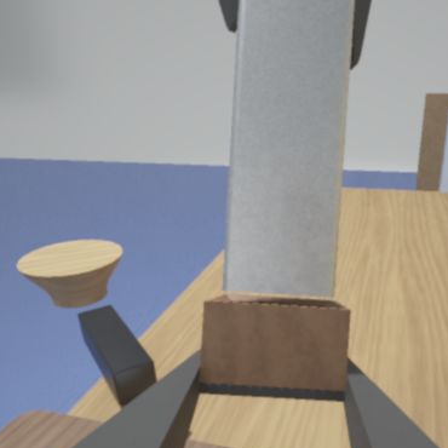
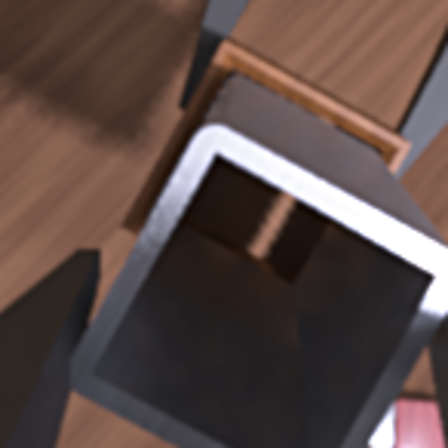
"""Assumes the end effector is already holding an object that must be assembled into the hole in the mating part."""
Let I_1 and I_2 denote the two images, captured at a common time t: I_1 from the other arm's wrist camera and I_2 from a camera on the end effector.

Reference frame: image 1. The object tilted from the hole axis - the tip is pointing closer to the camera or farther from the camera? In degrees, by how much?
0°

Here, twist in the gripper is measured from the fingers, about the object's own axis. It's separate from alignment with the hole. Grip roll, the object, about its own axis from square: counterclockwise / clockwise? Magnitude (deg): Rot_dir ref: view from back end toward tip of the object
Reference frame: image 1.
27° clockwise

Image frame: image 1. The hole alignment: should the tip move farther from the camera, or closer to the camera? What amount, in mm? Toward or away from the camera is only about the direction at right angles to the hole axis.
0.0 mm
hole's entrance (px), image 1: (278, 300)
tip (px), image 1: (278, 291)
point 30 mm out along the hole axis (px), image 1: (284, 197)
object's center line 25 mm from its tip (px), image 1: (283, 206)
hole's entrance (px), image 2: (265, 185)
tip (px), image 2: (265, 187)
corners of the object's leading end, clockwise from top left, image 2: (232, 70), (383, 154), (298, 304), (147, 221)
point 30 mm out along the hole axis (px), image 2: (265, 215)
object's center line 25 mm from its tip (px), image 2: (265, 212)
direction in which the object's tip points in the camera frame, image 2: [-0.03, -0.05, 1.00]
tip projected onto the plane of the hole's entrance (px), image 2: (265, 185)
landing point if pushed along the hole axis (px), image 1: (277, 300)
